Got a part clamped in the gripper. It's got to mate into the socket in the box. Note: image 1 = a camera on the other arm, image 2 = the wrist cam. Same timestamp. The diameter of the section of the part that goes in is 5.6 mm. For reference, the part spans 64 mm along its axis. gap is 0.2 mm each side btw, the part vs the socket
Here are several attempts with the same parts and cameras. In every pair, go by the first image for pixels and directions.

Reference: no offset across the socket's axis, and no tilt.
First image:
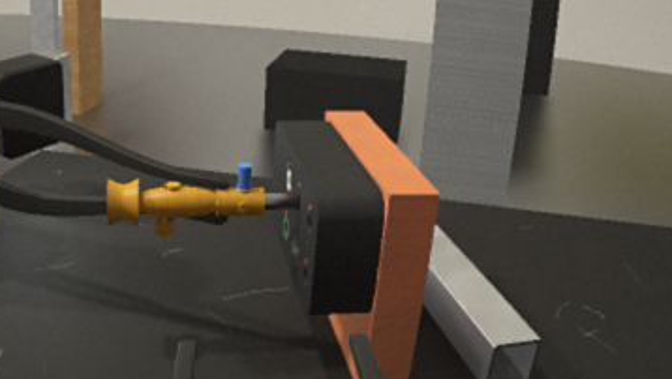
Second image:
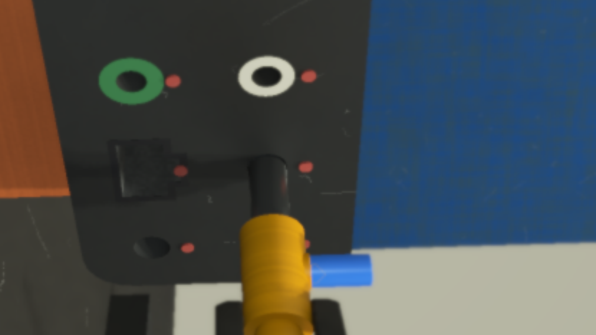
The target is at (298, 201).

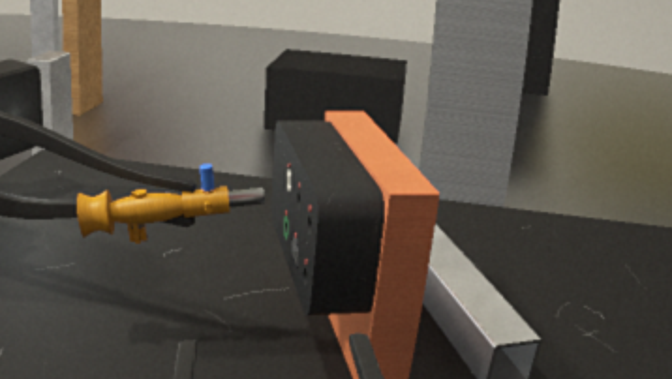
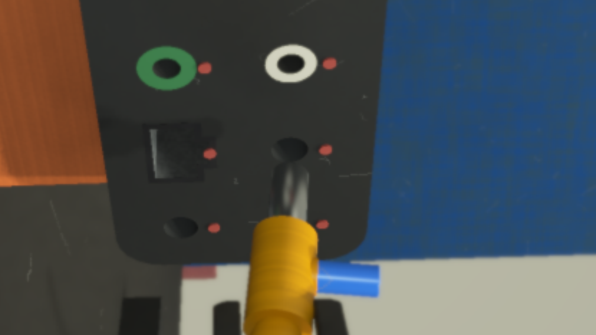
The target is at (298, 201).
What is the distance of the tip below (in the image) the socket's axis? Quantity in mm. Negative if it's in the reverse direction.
-2.1
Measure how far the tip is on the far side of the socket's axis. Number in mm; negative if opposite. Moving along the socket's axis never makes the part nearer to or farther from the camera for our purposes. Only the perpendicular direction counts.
6.7
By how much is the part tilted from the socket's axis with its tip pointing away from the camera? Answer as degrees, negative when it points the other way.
-5
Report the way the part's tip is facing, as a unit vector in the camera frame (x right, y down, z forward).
[0.99, -0.11, -0.01]

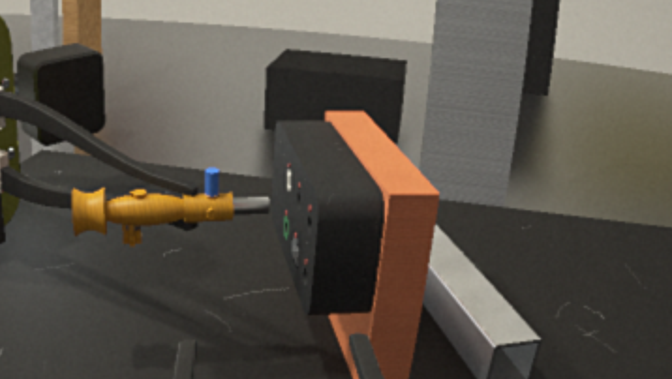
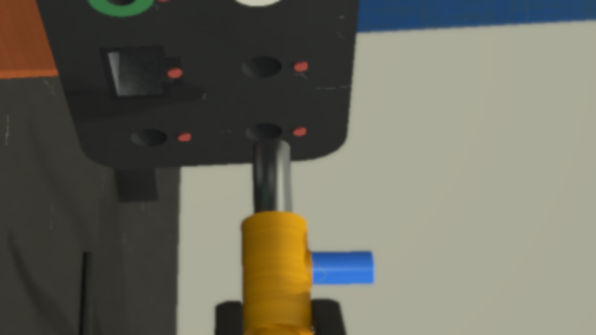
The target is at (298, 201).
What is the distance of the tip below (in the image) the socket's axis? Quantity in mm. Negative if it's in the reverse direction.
1.2
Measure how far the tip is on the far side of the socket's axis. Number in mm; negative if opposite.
-4.3
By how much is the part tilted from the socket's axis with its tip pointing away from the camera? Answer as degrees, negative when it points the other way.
1
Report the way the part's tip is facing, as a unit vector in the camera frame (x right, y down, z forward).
[1.00, -0.04, 0.08]

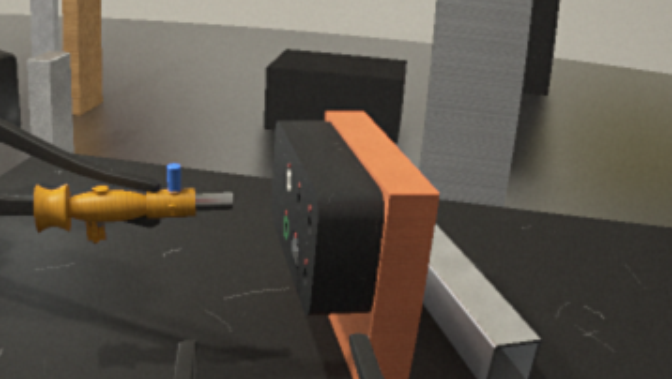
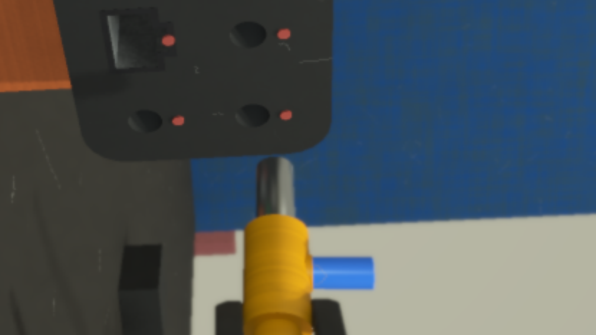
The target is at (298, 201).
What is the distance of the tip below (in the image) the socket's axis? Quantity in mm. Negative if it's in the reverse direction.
-0.3
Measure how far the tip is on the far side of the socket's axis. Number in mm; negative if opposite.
-6.4
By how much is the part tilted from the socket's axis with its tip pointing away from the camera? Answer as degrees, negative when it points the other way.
-1
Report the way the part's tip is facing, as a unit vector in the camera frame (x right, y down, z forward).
[1.00, -0.04, 0.05]
